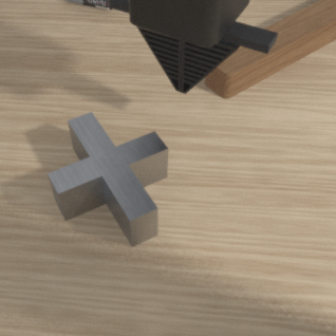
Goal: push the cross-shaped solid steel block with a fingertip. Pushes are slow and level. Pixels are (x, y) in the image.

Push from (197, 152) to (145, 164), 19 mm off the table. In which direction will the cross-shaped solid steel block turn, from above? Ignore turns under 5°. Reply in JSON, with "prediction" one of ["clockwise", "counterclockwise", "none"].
{"prediction": "none"}
